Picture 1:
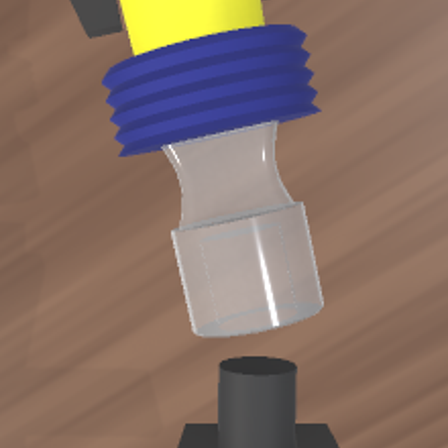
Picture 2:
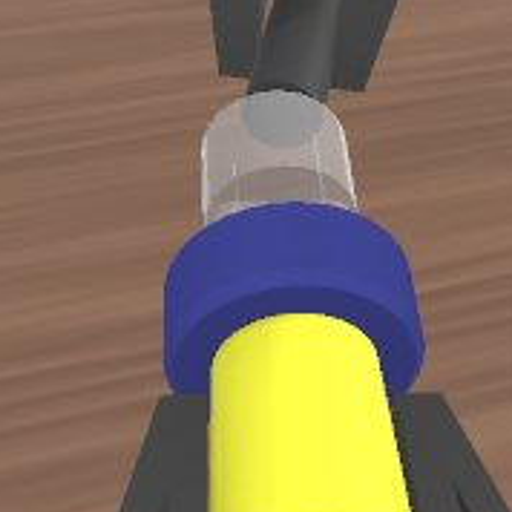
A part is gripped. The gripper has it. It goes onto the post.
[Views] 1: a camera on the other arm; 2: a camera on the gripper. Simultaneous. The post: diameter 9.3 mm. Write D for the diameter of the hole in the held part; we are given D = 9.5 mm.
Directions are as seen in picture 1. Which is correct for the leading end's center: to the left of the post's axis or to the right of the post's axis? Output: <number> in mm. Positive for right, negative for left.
0.0
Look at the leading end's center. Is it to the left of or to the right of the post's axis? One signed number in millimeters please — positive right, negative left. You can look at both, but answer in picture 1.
0.0
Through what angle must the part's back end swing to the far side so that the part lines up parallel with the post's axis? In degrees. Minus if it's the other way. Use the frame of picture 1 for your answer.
0
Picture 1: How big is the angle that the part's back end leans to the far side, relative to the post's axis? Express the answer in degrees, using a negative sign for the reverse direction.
0
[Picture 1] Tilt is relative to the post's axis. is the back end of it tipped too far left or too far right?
left
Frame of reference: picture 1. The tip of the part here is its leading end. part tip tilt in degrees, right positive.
13
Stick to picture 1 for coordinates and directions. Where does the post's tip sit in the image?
(257, 365)
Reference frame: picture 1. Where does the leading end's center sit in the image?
(258, 319)
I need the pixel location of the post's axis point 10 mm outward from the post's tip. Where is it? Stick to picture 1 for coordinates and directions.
(258, 282)
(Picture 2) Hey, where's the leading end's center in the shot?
(273, 146)
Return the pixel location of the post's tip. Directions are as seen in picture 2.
(281, 116)
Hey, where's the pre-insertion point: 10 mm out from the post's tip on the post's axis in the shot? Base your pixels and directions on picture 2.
(267, 171)
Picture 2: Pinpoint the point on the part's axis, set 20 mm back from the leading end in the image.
(285, 277)
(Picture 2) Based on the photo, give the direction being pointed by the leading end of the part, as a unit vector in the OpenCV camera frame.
[-0.02, -0.68, 0.73]
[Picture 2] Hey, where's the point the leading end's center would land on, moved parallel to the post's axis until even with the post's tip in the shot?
(281, 116)
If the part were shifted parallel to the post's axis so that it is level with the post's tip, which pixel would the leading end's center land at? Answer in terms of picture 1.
(257, 365)
